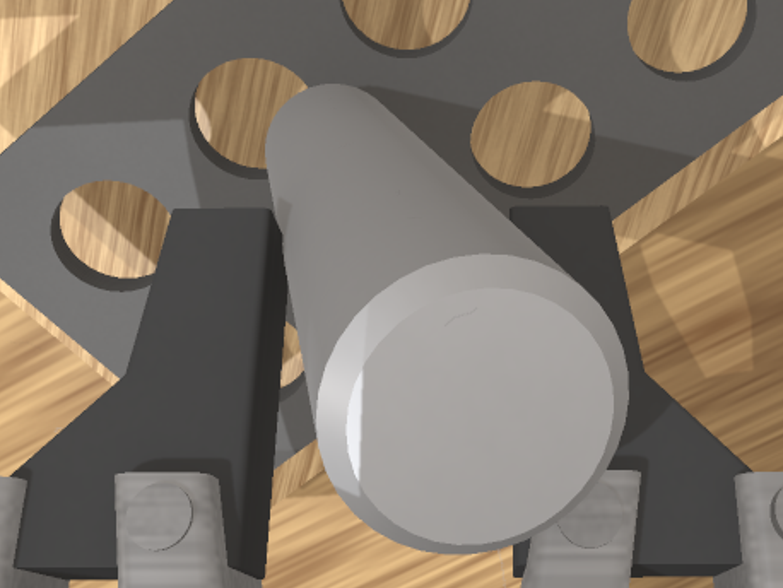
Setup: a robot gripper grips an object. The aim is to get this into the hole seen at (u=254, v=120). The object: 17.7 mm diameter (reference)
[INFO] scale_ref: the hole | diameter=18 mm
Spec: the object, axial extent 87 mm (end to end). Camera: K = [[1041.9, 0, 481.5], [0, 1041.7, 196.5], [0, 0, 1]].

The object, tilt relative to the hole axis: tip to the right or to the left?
left

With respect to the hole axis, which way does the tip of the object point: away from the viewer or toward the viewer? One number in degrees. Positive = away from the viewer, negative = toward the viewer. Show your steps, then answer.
Tip at (332,148)
50 mm back along its center line: (386,244)
If it were straight, that would be at (295,352)
The difference has a component of 118.1 px toward the viewer
At about 9.98 px/mm, that's 118.1 / 9.98 = 11.8 mm
Its back end leans asin(11.8 / 50) = 14° that way, so its tip points away from the viewer
Answer: +14

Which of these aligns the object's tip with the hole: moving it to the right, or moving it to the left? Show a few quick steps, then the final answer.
Tip at (332,148), hole at (254,120)
Gap along the axis ≈ 9.0 mm
Pushed straight in, it lands at (336,125)
Its miss has a component of 80.3 px to the right
Scale that way ≈ 7.26 px/mm
Offset = 80.3 / 7.26 = 11.1 mm
Answer: left

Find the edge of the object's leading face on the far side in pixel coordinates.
(318,201)

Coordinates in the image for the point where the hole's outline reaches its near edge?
(270,61)

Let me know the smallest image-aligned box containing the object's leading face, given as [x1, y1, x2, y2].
[275, 93, 387, 202]

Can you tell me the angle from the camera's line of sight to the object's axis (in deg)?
11

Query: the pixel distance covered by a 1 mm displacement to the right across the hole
7.3

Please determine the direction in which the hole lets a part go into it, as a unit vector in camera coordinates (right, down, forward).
[-0.06, -0.40, 0.91]

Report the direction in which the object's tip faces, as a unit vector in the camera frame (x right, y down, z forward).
[-0.23, -0.21, 0.95]
